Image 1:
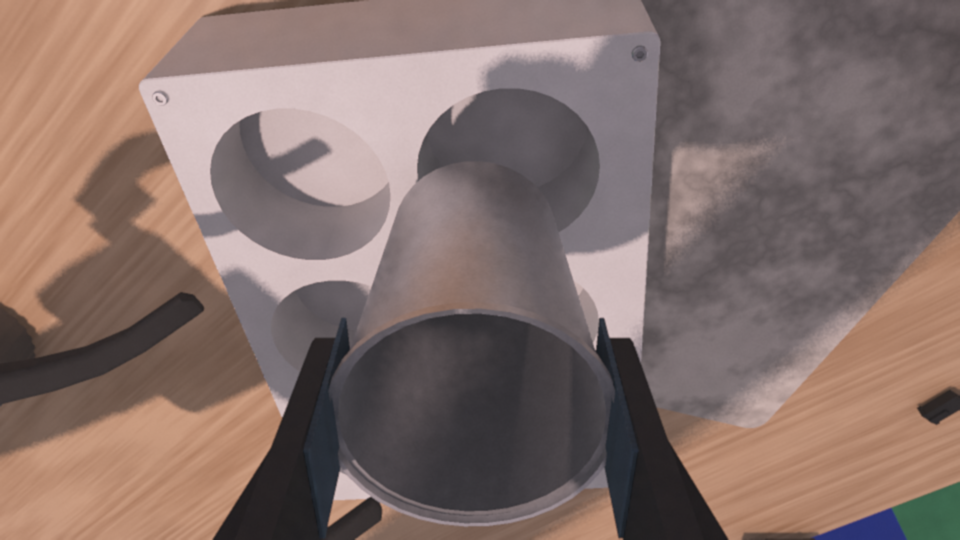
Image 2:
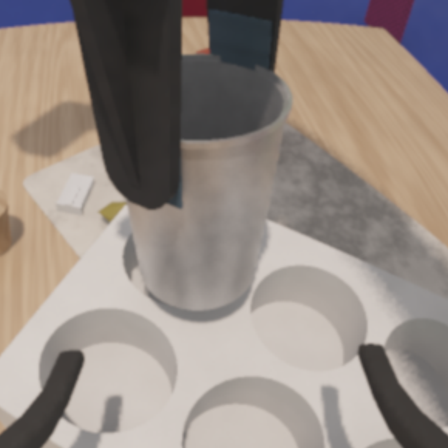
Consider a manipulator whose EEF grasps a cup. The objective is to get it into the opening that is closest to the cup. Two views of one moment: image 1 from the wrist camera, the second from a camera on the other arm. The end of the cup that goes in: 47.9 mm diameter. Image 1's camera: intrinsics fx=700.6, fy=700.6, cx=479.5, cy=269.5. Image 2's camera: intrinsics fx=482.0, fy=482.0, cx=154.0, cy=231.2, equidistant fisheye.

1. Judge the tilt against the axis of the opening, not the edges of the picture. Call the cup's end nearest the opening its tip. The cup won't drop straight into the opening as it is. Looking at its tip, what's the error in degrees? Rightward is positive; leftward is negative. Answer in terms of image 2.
+6°
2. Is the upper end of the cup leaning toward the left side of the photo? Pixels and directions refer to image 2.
Yes
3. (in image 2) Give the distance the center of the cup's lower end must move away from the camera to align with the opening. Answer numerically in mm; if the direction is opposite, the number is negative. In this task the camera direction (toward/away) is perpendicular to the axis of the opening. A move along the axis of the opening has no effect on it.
+14.3
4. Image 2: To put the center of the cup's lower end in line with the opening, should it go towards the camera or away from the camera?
Away
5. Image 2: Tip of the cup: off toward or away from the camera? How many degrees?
Toward, 4°
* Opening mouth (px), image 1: [508, 173]
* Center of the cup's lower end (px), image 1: [474, 236]
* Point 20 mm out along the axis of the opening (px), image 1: [509, 211]
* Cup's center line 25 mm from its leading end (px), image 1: [474, 282]
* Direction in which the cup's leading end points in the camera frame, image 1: [0.00, -0.53, 0.85]
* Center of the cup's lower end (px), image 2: [197, 263]
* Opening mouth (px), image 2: [182, 256]
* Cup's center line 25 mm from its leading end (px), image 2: [197, 219]
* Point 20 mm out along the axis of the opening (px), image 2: [186, 227]
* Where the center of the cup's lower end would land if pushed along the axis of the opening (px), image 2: [194, 284]
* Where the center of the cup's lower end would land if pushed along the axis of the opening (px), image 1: [475, 208]
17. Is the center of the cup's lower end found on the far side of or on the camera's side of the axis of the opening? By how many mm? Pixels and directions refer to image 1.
12.5 mm to the far side
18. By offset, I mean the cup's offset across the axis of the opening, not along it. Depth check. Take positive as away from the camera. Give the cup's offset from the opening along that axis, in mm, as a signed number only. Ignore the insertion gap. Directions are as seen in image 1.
+12.5
